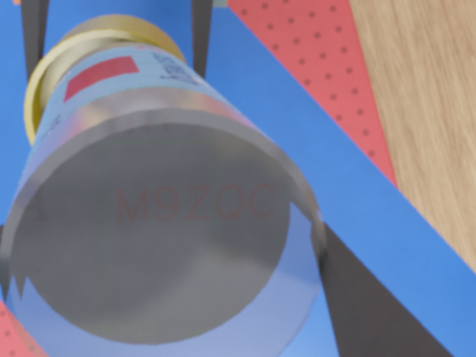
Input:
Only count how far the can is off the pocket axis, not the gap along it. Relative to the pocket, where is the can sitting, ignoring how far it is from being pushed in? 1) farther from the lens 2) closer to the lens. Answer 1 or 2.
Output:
2
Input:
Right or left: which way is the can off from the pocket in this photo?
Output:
It's off to the right.
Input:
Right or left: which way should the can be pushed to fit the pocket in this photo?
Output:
It should be pushed to the left.
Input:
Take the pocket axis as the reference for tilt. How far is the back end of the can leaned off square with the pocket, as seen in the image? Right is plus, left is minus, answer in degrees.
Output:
5°
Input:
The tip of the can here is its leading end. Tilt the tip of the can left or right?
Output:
Right
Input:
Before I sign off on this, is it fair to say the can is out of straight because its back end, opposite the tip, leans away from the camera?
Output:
No
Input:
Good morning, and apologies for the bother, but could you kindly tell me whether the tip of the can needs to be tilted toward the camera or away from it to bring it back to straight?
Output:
Toward
